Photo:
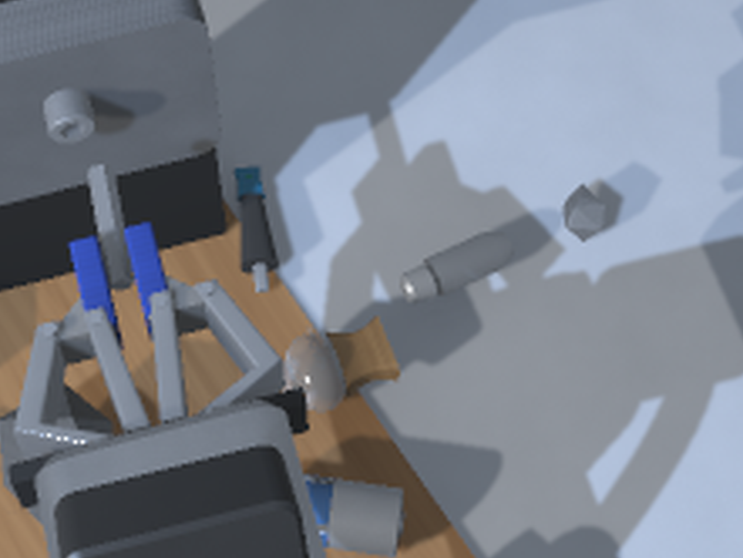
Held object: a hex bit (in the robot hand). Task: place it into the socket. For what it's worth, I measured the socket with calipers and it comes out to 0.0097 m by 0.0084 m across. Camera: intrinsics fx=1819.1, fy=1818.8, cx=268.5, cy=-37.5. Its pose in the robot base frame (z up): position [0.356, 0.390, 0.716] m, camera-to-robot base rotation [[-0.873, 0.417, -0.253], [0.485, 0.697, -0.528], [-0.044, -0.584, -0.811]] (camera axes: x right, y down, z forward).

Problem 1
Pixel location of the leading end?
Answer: (100,169)

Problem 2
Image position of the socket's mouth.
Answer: (72,130)

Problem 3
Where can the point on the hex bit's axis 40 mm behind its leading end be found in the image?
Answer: (119,273)

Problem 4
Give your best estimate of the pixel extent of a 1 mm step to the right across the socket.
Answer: 2.9

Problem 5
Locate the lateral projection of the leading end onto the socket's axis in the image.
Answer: (83,175)

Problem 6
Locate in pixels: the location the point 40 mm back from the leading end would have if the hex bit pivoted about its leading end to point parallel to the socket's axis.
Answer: (124,271)

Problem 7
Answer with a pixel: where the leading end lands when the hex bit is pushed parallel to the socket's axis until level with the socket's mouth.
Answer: (89,124)

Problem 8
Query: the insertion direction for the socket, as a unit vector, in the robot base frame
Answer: [-0.25, -0.97, 0.00]

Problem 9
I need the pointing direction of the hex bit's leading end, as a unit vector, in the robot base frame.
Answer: [-0.29, -0.96, 0.02]

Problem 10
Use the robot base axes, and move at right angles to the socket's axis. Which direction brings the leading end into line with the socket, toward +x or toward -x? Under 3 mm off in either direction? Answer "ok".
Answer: +x

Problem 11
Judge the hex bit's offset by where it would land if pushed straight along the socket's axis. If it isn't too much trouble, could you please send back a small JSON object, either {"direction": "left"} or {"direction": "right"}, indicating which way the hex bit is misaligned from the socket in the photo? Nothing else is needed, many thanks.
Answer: {"direction": "right"}

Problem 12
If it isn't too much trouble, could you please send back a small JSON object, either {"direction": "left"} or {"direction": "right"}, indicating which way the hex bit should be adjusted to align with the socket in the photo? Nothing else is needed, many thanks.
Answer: {"direction": "left"}

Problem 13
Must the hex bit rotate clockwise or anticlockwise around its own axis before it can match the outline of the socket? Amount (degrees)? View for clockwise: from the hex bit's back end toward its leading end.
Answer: Hard to tell from this view: somewhere between 45° clockwise and 11° anticlockwise. I'd look again from closer, or from another side.

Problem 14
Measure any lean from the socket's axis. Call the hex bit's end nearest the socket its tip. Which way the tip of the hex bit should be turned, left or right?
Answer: It should be turned to the left.

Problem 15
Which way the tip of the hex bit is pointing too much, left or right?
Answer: It points too much to the right.

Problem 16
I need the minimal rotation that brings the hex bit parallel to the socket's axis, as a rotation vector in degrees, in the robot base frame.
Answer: [1, 0, 2]

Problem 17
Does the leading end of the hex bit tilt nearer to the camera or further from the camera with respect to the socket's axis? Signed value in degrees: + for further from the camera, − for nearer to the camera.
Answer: -1
